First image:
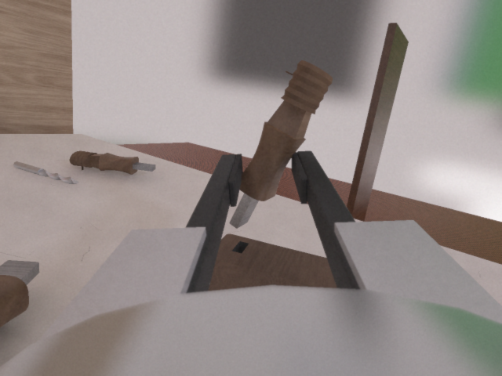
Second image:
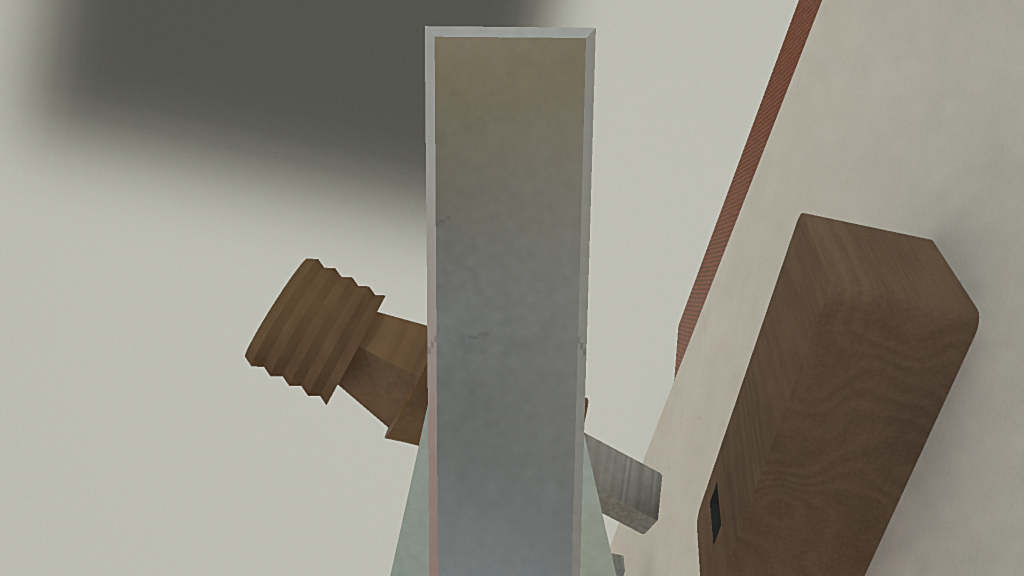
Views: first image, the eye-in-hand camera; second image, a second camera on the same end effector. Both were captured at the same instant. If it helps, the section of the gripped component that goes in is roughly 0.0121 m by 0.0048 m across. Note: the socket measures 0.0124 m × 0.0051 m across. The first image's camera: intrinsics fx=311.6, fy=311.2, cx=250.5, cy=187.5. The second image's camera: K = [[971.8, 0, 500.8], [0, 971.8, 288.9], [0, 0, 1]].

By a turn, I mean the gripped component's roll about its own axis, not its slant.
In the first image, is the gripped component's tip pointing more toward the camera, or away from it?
away
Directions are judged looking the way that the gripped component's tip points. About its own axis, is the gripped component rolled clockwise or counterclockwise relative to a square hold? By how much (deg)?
24° clockwise
